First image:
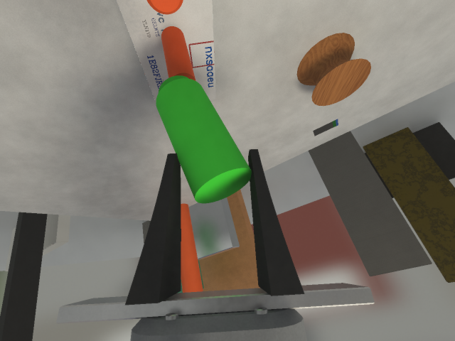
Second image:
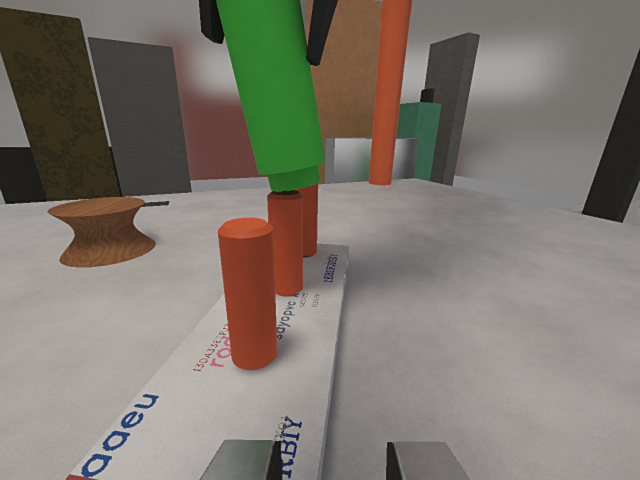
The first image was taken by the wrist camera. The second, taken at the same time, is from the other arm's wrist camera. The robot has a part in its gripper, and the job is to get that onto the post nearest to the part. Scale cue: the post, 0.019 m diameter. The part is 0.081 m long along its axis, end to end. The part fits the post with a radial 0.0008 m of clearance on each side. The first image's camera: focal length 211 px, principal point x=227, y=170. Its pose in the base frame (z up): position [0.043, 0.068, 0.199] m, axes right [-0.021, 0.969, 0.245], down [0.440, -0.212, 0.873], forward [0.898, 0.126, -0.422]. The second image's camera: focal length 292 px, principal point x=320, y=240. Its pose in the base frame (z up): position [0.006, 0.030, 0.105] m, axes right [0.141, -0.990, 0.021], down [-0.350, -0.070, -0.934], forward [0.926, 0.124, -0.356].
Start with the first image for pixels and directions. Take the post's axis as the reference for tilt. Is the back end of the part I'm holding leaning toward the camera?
Yes.

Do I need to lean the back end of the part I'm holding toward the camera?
No.

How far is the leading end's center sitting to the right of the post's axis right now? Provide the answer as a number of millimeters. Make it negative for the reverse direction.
-5.6

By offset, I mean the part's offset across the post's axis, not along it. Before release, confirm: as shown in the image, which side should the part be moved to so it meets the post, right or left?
Right

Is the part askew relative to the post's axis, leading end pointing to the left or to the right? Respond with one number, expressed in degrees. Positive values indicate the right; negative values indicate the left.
-10.8

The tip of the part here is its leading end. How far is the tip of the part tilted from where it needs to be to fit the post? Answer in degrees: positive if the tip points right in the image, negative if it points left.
-10.8°
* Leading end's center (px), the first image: x=176, y=92
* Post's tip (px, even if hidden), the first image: x=183, y=86
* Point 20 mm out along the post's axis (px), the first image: x=188, y=106
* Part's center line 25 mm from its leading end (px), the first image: x=189, y=116
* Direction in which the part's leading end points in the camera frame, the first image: [-0.42, -0.80, 0.42]
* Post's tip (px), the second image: x=285, y=192
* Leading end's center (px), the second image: x=295, y=184
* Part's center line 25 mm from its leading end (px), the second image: x=285, y=134
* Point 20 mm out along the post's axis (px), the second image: x=284, y=152
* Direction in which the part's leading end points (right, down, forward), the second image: [0.17, 0.92, 0.36]
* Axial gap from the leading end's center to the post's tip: 4.1 mm
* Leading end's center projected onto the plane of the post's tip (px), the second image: x=295, y=192
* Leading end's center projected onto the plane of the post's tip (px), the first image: x=176, y=87
